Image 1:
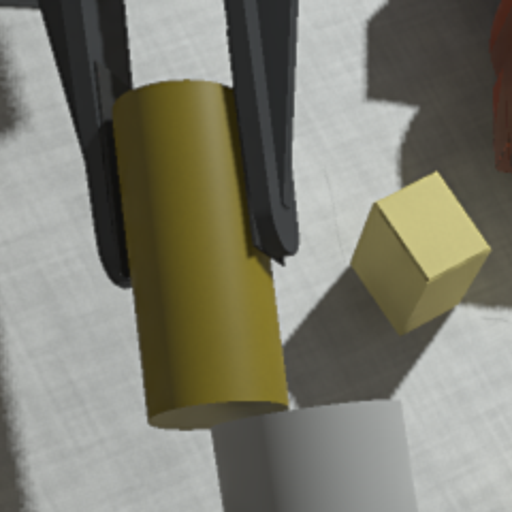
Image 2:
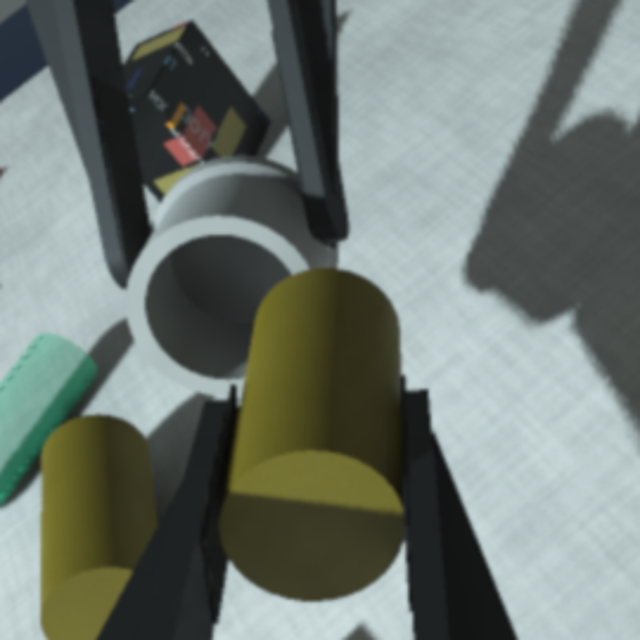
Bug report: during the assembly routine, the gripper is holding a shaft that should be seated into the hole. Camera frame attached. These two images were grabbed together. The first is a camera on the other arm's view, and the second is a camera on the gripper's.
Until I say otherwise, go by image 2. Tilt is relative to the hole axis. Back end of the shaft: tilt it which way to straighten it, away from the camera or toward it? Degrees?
Toward the camera, 6°
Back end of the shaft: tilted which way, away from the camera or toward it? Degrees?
Away from the camera, 6°
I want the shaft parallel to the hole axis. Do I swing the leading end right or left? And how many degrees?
3° right
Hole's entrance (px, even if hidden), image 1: (306, 415)
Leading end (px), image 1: (219, 416)
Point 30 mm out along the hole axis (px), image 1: (278, 230)
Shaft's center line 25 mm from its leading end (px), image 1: (202, 271)
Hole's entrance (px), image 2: (223, 308)
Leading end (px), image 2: (327, 333)
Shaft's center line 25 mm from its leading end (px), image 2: (321, 412)
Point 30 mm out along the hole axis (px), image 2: (197, 381)
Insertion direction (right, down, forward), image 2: [-0.08, -0.35, 0.93]
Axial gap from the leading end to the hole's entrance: 2.5 mm
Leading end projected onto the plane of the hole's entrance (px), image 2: (328, 327)
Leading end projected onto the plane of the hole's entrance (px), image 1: (221, 430)
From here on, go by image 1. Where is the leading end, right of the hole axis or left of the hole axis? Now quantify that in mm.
14.0 mm left
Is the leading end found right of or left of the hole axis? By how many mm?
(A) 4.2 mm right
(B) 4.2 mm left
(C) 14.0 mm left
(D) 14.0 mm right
C
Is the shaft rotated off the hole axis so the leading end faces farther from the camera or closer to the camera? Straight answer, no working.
Closer
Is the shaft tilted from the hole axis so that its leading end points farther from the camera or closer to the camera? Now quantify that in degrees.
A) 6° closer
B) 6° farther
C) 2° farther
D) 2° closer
A
